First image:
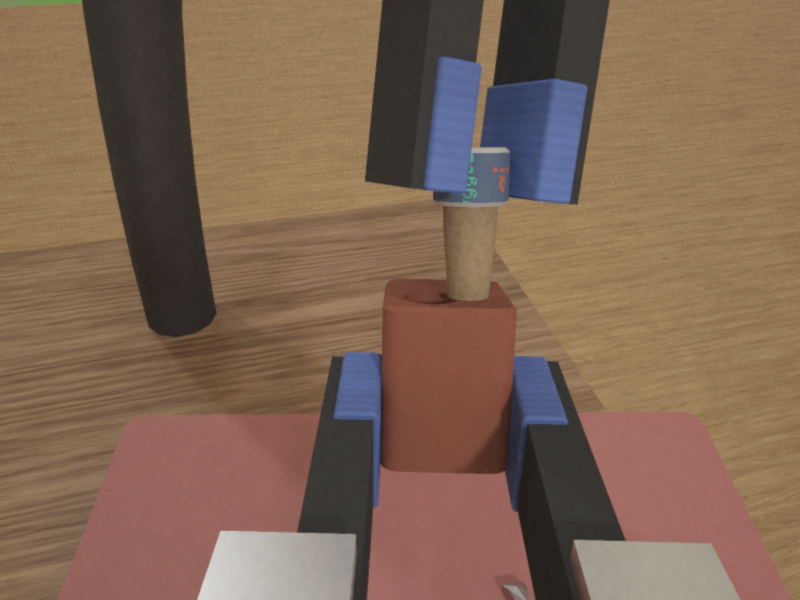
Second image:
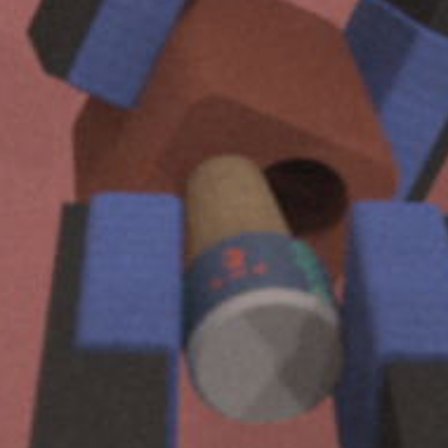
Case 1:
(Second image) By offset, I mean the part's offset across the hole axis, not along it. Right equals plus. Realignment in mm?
7.6 mm
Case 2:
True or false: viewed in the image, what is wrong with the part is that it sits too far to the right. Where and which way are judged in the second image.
False
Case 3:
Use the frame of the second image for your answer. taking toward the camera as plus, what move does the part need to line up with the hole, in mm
-4.4 mm
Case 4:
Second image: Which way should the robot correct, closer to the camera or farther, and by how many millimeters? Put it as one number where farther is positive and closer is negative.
+4.4 mm
